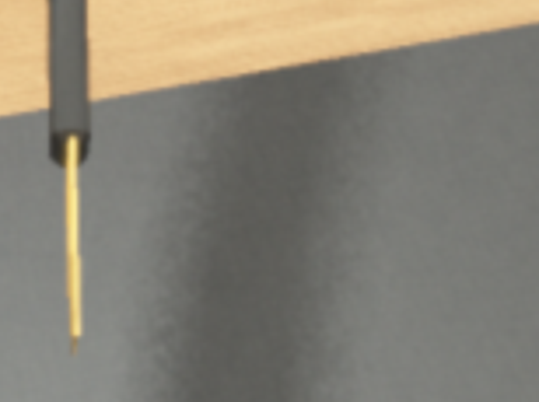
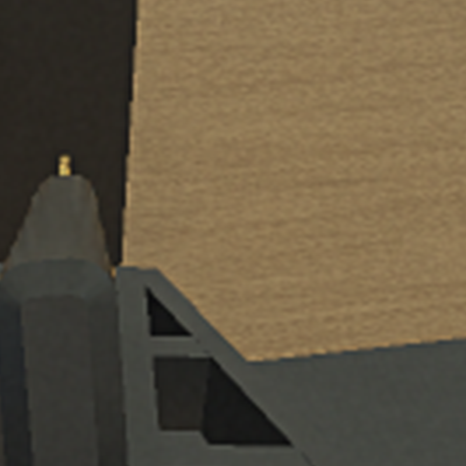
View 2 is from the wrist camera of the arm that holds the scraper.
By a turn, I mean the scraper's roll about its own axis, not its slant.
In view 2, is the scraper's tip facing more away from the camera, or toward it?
away
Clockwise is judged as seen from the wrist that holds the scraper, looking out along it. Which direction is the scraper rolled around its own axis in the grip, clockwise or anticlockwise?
anticlockwise
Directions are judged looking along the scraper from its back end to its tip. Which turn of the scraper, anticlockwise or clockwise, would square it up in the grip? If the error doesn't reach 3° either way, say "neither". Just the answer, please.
clockwise
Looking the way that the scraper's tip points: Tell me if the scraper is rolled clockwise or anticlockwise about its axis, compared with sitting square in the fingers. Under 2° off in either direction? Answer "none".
anticlockwise
